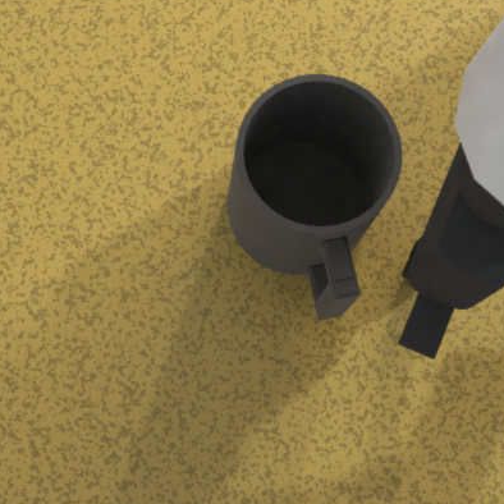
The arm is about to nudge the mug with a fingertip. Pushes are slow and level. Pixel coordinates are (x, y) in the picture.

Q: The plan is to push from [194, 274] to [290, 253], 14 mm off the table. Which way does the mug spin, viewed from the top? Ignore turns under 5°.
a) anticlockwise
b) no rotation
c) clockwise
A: a
